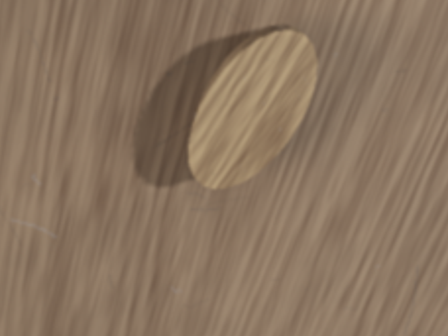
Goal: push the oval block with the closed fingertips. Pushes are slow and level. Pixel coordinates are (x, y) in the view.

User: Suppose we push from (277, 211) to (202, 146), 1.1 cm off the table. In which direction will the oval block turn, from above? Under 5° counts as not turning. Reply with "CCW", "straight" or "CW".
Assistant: CW
